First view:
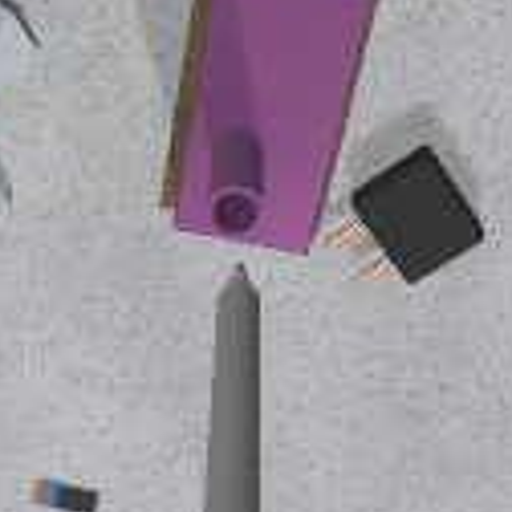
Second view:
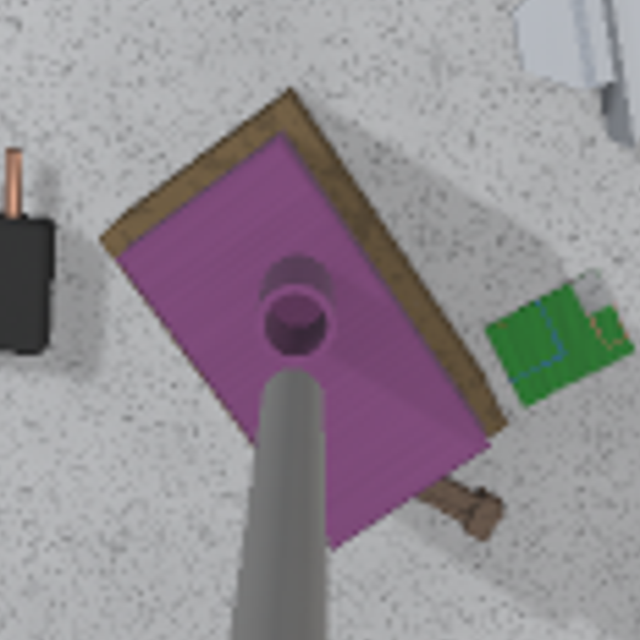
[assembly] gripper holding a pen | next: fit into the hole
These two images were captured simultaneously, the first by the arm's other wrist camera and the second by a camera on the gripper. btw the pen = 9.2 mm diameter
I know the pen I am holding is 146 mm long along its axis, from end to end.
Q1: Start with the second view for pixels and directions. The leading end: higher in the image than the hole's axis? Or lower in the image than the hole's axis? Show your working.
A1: Leading end at (294, 374), hole at (295, 325)
Gap along the axis ≈ 30.0 mm
Pushed straight in, it lands at (296, 338)
Its miss has a component of 13.4 px down in the image
Scale that way ≈ 5.58 px/mm
Offset = 13.4 / 5.58 = 2.4 mm
Final answer: lower
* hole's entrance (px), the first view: (235, 213)
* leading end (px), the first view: (240, 263)
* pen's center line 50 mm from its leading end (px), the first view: (235, 384)
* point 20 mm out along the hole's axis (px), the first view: (233, 249)
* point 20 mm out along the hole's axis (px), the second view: (294, 347)
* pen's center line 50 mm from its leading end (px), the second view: (289, 456)
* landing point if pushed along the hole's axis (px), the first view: (242, 206)

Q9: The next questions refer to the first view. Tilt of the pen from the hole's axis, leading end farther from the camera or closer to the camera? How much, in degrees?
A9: 0°

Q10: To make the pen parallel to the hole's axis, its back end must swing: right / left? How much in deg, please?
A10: 0°

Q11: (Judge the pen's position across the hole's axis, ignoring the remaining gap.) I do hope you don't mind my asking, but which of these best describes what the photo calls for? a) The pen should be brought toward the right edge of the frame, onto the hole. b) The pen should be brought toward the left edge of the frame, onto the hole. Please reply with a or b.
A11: b

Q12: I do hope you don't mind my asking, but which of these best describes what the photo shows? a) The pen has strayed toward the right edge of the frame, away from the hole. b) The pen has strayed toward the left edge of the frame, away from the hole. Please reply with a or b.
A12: a
